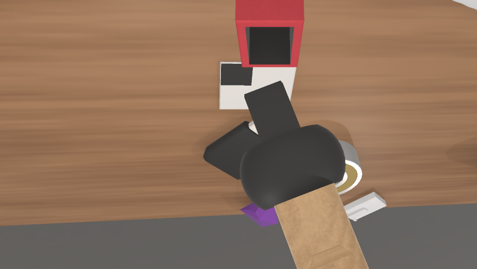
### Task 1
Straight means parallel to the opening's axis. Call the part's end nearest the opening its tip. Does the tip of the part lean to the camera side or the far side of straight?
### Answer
It leans to the camera side, by 5°.
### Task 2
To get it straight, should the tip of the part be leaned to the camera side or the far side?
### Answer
Lean it 5° to the far side.
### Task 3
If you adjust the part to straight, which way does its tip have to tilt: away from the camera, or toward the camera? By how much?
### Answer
Away from the camera, 5 degrees
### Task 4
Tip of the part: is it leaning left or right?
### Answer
Left.
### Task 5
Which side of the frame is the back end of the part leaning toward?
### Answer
Right
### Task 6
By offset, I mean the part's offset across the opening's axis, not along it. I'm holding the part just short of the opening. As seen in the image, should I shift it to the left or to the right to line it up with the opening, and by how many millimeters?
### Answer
To the right, 1 mm
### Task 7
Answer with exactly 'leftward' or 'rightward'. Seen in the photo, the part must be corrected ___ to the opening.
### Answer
rightward
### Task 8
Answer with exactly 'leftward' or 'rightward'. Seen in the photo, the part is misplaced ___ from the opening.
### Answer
leftward
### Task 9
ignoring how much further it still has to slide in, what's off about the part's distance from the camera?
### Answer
it's too close
